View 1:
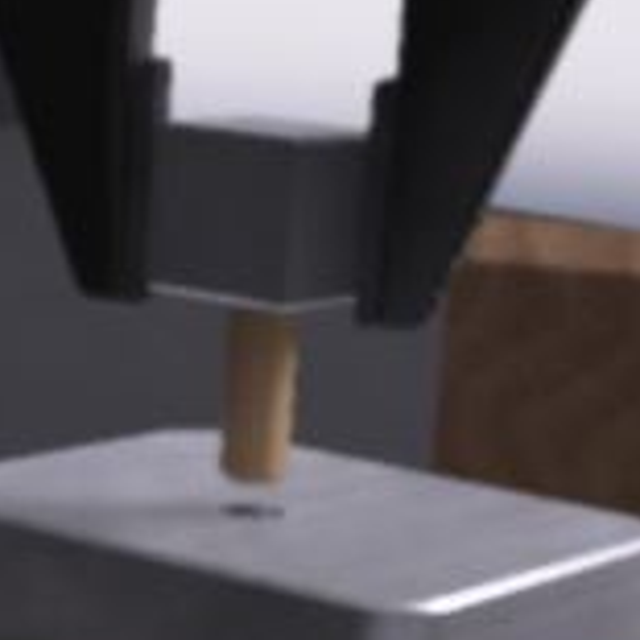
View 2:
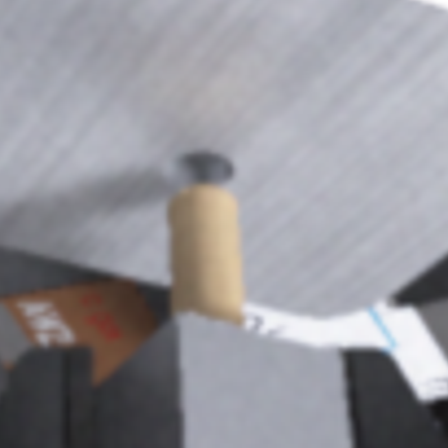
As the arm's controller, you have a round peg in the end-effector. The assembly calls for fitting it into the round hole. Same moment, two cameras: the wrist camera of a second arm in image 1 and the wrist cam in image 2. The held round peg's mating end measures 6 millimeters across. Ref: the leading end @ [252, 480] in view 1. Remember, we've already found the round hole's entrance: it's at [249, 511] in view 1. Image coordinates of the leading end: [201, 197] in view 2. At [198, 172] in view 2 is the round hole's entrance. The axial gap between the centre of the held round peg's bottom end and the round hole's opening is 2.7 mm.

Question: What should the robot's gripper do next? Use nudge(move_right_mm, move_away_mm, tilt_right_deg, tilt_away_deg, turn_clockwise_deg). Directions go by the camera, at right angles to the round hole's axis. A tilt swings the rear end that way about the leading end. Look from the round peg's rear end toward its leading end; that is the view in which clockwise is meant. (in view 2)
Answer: nudge(-0.1, 0.1, 0, 0, 0)
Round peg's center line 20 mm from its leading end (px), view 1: [266, 254]
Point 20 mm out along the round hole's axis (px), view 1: [265, 286]
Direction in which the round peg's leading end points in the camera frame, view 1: [-0.06, 0.98, 0.18]
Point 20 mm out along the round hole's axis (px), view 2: [212, 374]
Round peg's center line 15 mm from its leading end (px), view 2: [210, 349]
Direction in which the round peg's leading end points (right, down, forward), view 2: [0.01, -0.87, 0.49]
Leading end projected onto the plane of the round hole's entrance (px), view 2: [199, 172]
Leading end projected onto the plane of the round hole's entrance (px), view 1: [250, 511]
